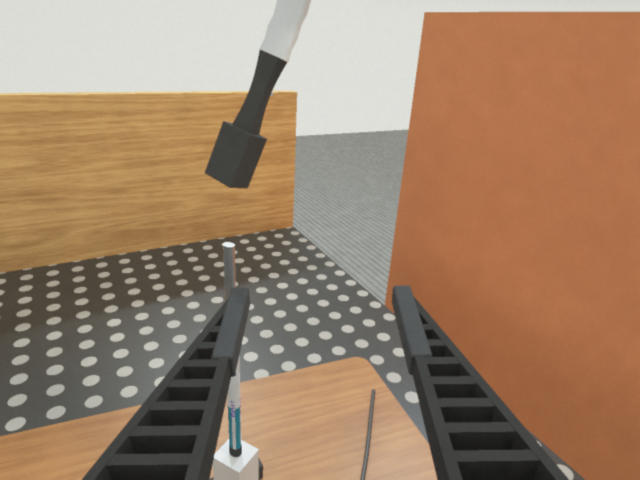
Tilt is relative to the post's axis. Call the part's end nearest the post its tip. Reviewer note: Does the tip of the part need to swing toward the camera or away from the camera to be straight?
The tip needs to swing 3° away from the camera.
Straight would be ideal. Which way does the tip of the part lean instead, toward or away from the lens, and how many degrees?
Toward the lens, 3°
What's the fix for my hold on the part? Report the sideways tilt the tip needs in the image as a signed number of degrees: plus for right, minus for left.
21°
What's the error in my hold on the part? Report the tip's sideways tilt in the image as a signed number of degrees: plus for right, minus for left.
-21°
